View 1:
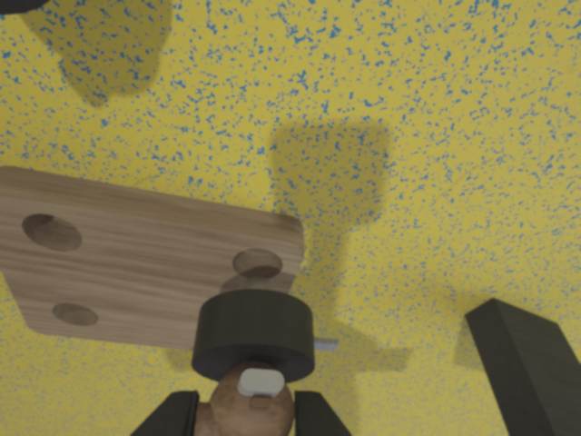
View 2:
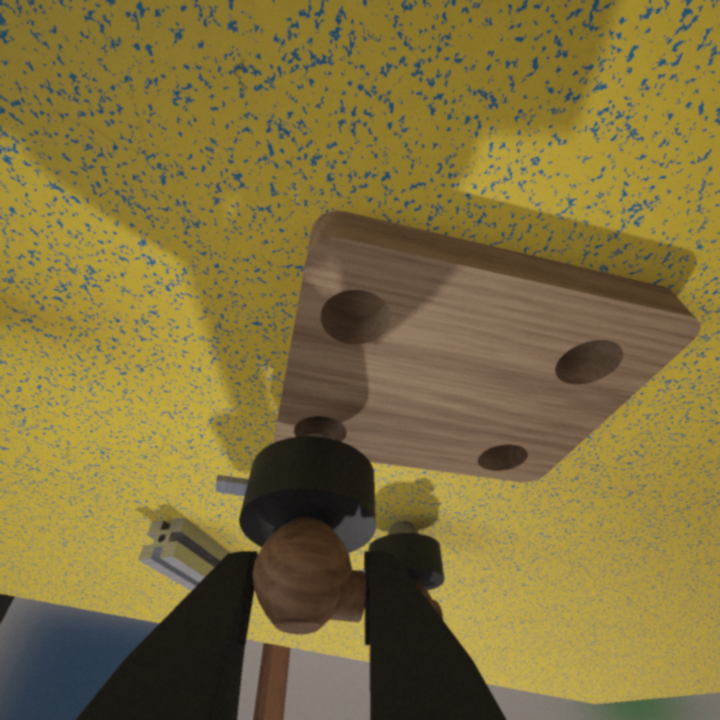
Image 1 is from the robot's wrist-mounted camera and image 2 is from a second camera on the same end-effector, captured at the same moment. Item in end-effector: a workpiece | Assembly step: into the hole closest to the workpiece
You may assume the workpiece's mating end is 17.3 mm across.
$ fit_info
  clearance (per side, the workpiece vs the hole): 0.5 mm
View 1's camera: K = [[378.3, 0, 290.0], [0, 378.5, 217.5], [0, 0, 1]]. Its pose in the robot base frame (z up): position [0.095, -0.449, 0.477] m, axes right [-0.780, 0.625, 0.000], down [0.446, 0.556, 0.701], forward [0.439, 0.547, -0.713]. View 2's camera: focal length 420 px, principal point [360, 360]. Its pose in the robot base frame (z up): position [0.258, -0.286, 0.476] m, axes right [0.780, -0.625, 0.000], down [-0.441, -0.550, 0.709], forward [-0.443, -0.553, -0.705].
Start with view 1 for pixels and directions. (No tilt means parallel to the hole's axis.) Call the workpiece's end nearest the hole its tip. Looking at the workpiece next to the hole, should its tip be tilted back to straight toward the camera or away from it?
Its tip should be tilted back away from the camera.
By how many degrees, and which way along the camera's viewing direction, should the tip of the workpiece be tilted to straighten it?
5.2° away from the camera
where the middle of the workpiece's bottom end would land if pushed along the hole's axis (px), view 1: [259, 269]
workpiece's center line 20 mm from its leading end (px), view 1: [255, 340]
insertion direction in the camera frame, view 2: [0.00, -0.71, 0.71]
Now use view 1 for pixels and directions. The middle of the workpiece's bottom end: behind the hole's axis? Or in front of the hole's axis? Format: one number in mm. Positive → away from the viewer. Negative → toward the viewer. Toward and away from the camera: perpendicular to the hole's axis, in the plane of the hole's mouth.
3
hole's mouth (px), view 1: [257, 264]
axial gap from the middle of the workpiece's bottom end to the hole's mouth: 7 mm
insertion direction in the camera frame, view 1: [0.00, -0.70, 0.71]
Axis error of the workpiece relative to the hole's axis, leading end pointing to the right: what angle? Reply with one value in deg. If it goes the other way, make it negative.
-0.8
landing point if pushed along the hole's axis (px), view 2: [318, 427]
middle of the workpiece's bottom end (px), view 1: [258, 286]
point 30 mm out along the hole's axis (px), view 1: [251, 342]
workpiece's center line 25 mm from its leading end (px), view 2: [309, 515]
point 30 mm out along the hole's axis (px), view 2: [313, 516]
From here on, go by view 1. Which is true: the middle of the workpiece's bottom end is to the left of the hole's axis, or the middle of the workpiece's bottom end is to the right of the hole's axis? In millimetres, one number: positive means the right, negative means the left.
1
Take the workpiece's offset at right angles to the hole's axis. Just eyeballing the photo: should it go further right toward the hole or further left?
It should go further left.
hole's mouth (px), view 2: [320, 432]
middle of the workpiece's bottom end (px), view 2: [316, 445]
